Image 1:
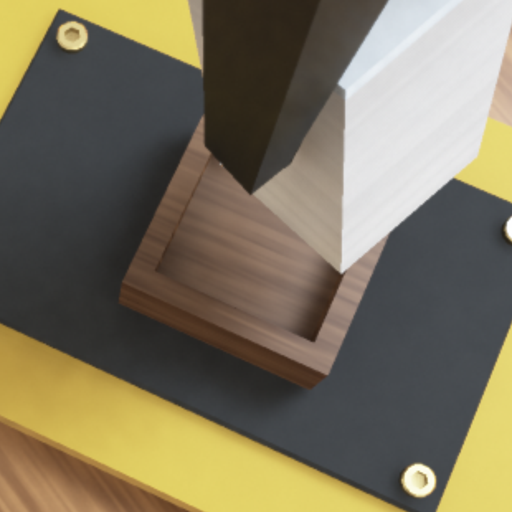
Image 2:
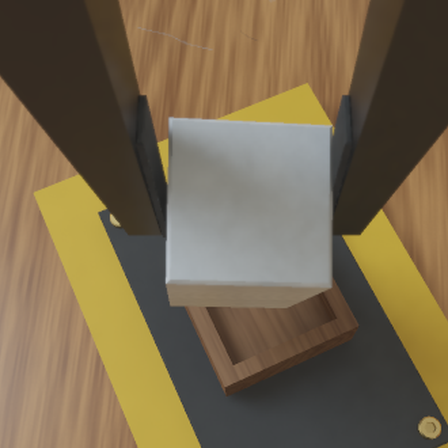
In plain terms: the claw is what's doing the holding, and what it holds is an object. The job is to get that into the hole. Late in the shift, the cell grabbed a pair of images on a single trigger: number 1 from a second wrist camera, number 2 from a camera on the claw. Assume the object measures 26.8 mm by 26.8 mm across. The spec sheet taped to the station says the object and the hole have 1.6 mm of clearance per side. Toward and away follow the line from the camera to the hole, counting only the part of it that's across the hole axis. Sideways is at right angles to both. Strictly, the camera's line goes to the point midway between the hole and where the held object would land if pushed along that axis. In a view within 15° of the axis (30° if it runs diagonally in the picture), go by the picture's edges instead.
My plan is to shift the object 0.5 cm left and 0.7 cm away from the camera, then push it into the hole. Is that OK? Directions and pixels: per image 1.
No. That move goes the wrong way. Swing the object's top 16° right, pivoting on its lower end. Twist it 25° counterclockwise, as seen from its top. Move the object 0.5 cm left and 0.7 cm towards the camera. Then slide it straight in.
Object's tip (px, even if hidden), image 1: (344, 162)
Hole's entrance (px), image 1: (268, 231)
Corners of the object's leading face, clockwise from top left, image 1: (225, 165), (347, 61), (470, 158), (341, 270)
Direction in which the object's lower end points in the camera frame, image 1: [0.24, 0.32, 0.92]
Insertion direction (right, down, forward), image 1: [0.00, 0.20, 0.98]
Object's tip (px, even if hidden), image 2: (229, 249)
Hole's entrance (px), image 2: (260, 292)
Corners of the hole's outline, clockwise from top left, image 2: (186, 267), (286, 224), (337, 318), (233, 365)
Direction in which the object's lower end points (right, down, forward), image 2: [-0.10, 0.05, 0.99]
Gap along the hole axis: 2.2 cm
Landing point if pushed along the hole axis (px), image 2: (231, 284)
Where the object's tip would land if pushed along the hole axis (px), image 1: (310, 214)
